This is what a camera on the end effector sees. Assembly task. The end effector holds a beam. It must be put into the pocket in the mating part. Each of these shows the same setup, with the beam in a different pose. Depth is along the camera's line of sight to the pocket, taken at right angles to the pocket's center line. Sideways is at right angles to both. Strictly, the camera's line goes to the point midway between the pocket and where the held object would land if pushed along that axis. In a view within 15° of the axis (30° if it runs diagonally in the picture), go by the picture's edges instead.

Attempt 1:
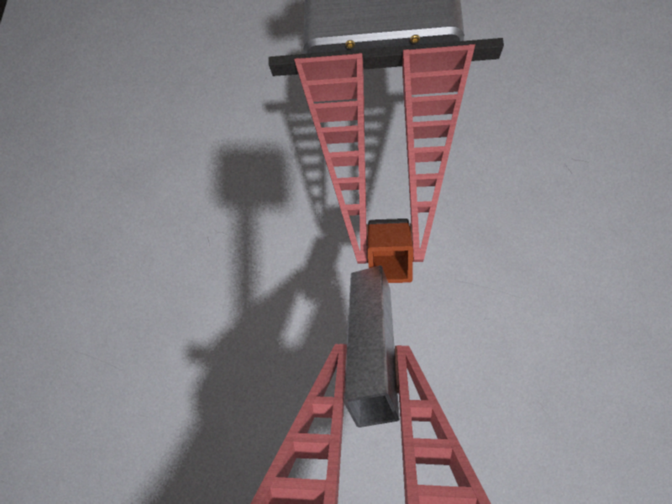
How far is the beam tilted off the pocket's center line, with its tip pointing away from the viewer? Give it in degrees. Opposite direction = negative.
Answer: 0

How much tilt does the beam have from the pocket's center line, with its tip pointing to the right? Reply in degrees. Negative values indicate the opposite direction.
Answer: 0

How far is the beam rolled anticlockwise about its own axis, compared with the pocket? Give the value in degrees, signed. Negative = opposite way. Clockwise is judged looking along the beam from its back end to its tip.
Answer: 16

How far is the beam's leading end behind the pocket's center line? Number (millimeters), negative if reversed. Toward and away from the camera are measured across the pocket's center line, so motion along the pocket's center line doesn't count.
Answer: 7.8
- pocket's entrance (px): [390, 265]

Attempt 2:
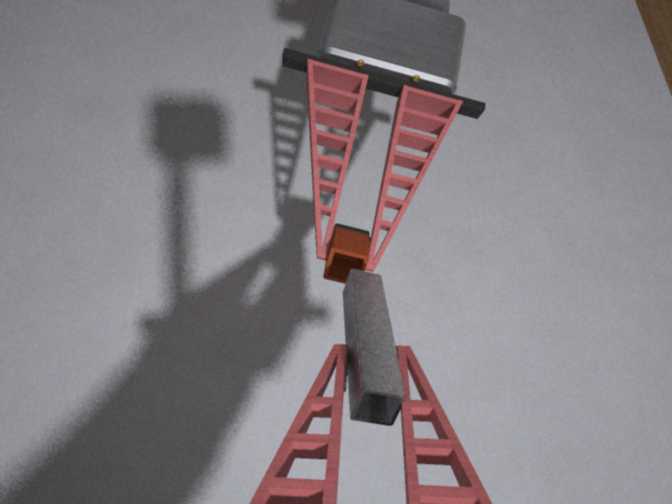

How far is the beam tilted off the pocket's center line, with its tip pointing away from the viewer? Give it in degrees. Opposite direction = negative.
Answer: 2

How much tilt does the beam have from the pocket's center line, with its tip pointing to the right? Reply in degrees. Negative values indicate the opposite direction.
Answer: -5

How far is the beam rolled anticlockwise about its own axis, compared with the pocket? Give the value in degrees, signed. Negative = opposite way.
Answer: -1

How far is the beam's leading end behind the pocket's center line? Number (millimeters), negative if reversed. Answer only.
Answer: -5.4
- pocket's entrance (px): [345, 267]

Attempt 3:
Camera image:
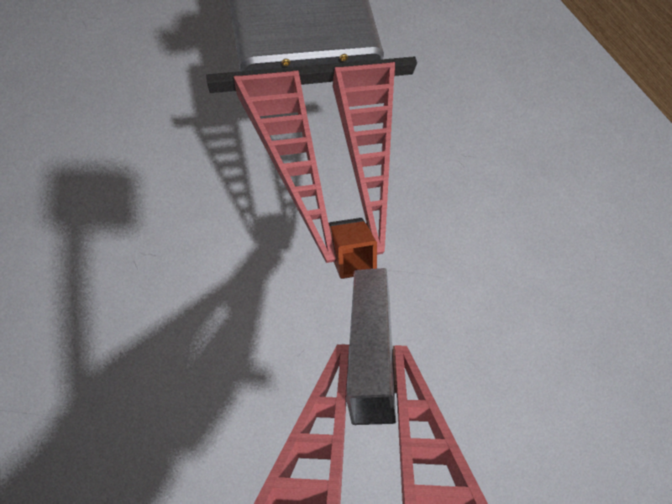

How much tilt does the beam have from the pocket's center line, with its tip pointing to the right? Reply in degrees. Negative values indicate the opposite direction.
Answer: 16

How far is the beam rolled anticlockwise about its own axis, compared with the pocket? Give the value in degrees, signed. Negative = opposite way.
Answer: 7

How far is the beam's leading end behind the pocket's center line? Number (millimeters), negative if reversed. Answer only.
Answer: -1.0
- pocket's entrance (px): [358, 260]

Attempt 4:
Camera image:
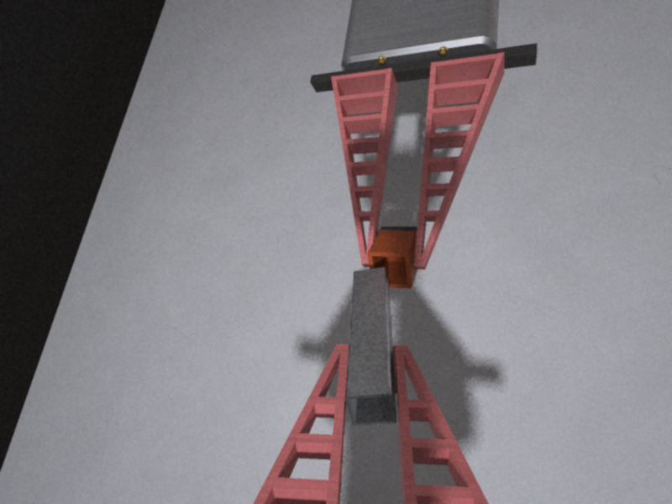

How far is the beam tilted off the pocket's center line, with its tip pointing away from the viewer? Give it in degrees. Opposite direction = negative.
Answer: 5

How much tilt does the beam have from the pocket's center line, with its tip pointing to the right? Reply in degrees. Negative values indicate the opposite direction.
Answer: -14

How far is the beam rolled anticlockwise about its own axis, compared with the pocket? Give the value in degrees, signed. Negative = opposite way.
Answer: 1

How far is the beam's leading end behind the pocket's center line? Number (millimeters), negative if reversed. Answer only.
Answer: 2.6
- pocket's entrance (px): [389, 270]
